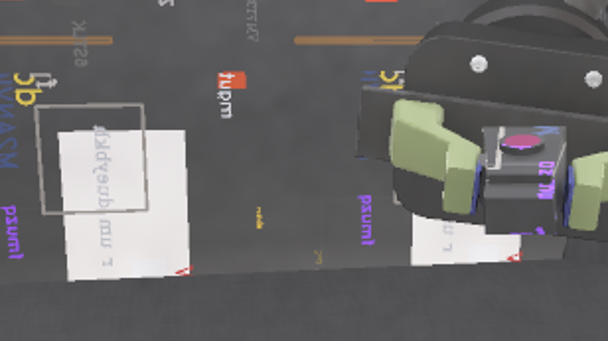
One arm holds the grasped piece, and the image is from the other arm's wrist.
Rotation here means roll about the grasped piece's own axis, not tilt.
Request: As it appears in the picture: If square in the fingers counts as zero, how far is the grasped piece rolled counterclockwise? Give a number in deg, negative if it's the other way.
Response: 9
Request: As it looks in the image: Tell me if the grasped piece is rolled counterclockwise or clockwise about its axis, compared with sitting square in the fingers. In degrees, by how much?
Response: 9° counterclockwise
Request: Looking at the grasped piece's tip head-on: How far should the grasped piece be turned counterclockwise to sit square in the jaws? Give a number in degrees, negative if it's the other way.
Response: -9
